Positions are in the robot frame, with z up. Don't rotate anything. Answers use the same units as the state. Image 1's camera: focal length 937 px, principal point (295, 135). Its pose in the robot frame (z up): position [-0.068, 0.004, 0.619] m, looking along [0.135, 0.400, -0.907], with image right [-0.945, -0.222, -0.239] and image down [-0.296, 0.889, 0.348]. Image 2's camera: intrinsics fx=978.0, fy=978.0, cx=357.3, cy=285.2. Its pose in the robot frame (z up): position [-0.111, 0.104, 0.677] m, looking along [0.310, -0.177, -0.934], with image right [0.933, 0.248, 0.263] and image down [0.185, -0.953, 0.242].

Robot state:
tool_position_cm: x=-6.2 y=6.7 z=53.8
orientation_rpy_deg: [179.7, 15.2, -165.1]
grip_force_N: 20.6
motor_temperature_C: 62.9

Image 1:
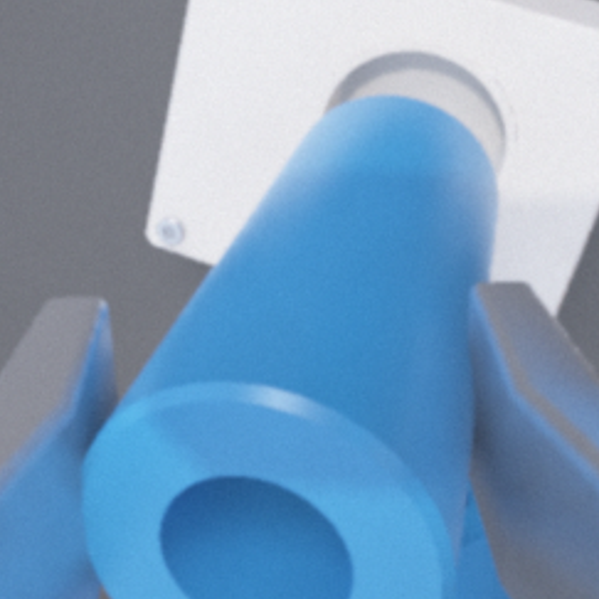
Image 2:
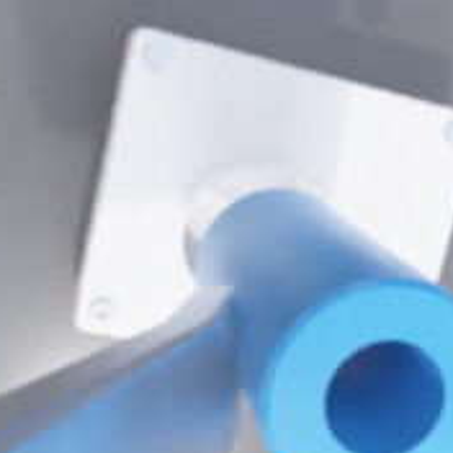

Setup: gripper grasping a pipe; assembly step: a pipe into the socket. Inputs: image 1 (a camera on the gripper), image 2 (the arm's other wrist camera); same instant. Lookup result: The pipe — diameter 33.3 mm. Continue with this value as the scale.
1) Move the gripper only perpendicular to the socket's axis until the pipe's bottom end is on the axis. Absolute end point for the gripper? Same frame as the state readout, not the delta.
x=-6.2 y=6.7 z=53.8
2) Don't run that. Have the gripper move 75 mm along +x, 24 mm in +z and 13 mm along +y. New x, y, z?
x=1.3 y=8.0 z=56.2
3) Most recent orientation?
[179.7, 15.2, -165.1]
